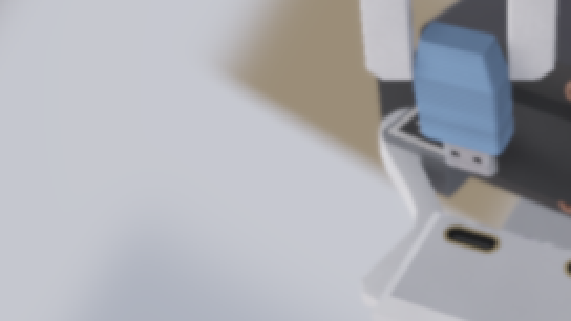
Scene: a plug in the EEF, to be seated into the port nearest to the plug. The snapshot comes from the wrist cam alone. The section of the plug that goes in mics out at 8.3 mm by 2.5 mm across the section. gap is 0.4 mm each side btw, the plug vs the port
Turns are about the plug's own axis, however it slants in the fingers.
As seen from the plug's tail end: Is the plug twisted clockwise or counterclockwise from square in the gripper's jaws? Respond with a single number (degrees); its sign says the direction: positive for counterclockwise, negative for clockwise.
-24
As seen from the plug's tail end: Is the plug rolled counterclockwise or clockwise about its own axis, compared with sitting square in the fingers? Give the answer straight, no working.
Clockwise
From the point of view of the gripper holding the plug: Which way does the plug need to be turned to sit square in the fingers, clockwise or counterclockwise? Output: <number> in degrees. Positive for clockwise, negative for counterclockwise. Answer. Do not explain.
-24
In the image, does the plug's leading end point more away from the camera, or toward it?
Away
